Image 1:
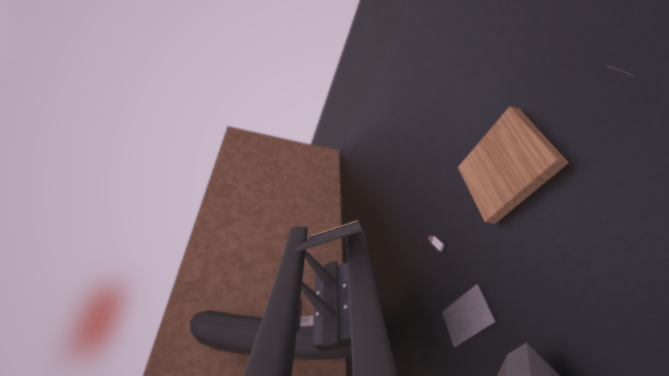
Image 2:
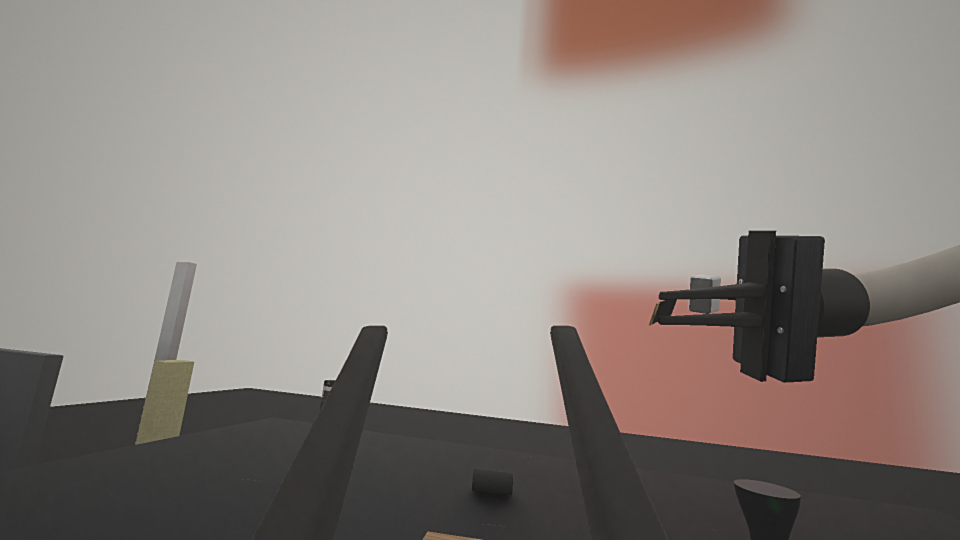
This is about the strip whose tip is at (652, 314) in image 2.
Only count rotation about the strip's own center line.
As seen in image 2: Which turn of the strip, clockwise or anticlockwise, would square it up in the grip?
Anticlockwise

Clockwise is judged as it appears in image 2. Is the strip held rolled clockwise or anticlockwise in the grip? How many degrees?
Clockwise, 18°

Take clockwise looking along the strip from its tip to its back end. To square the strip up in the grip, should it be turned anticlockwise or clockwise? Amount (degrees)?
Anticlockwise, 18°

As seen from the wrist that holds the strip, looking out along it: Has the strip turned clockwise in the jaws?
No
